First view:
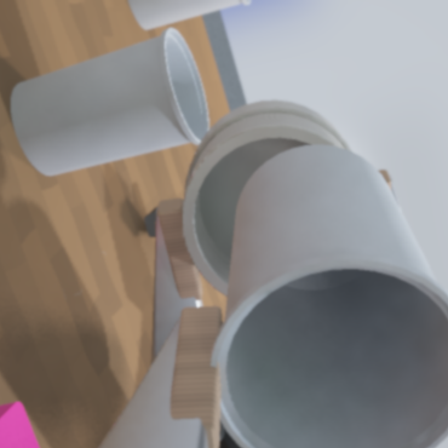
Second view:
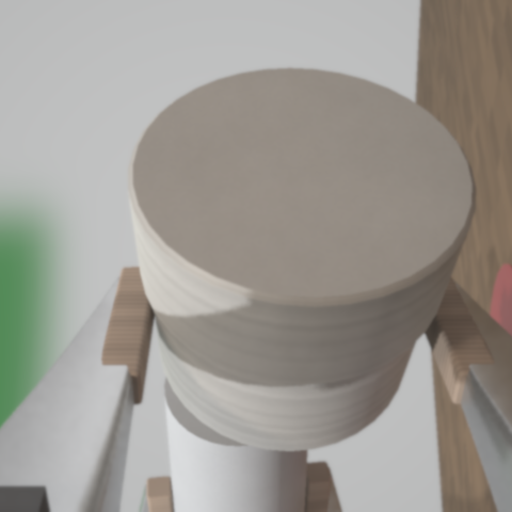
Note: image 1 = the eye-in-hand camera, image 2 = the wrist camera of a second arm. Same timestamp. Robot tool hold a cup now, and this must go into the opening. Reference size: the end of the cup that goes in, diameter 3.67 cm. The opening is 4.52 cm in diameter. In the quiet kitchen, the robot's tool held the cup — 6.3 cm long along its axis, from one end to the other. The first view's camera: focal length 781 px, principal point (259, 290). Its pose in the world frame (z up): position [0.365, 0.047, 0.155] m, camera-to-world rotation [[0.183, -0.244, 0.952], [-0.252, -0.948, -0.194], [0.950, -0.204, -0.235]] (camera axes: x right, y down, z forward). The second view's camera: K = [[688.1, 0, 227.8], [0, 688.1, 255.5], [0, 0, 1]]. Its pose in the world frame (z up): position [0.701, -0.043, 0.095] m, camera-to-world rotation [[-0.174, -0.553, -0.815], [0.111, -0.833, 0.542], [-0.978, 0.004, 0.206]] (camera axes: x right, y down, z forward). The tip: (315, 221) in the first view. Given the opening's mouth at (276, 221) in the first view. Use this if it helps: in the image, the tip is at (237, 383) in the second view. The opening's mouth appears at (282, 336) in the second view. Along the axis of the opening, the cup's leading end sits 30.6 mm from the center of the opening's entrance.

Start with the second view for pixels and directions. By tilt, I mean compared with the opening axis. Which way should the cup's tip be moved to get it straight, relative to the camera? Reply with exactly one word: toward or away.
toward
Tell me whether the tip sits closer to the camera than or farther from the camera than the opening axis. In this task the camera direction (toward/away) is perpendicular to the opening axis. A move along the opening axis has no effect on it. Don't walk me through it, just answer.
Farther
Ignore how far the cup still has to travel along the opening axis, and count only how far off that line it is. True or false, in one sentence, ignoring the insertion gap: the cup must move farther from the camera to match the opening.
False, it must not move farther from the camera.
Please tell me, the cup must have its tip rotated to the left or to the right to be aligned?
To the right.
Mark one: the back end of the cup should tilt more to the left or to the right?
left
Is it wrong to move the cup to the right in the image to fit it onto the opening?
No
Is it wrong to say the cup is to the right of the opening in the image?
Yes
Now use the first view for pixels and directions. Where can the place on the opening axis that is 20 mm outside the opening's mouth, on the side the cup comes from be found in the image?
(279, 242)
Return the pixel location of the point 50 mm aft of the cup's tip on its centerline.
(335, 337)
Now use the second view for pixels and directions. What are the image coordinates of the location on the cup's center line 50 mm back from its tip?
(239, 491)
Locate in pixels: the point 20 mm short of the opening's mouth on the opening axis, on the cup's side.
(276, 385)
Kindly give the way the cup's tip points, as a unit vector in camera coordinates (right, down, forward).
[-0.02, -0.76, -0.65]
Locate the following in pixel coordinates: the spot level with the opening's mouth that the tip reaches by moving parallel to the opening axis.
(239, 310)
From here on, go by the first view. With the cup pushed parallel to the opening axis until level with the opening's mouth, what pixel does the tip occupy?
(306, 192)
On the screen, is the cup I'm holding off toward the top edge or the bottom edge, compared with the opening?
top
